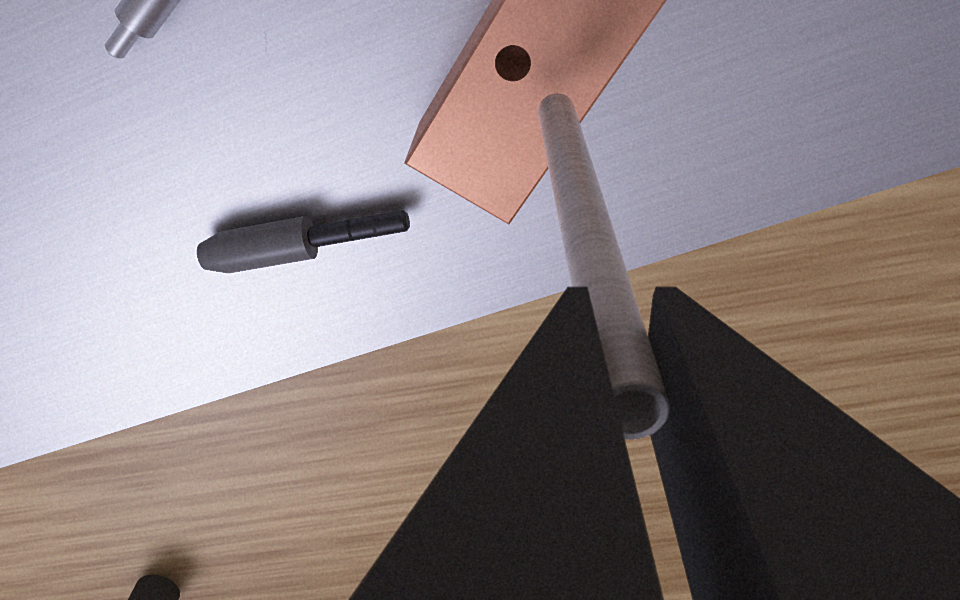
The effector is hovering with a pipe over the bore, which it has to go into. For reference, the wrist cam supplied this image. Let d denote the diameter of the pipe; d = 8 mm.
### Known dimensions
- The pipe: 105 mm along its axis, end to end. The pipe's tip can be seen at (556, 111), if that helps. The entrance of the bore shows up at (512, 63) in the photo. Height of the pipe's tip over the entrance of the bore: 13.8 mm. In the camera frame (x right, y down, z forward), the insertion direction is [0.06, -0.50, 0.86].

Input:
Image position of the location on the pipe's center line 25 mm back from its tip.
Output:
(566, 152)
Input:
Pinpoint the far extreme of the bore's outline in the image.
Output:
(512, 81)
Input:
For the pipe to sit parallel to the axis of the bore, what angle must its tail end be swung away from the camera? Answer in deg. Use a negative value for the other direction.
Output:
0
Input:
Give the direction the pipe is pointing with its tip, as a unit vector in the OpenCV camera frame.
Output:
[0.00, -0.51, 0.86]
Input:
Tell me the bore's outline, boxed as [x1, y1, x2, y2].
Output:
[494, 45, 530, 81]
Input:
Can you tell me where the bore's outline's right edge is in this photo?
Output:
(530, 63)
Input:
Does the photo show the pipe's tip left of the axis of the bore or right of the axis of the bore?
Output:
Right
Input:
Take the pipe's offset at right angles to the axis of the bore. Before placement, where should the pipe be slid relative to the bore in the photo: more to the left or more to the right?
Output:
It should be slid more to the left.
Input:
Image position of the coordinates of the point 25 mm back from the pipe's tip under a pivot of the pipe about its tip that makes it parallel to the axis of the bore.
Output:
(559, 151)
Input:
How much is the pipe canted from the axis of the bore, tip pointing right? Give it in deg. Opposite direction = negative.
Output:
-3
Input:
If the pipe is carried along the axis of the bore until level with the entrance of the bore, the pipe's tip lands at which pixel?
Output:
(555, 92)
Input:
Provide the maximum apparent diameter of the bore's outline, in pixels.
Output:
36
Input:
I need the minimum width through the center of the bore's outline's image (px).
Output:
36
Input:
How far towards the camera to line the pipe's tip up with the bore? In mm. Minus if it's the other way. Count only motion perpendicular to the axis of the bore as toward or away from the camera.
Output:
7
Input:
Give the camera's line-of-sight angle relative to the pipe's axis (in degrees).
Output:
18
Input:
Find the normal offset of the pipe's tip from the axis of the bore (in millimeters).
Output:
12
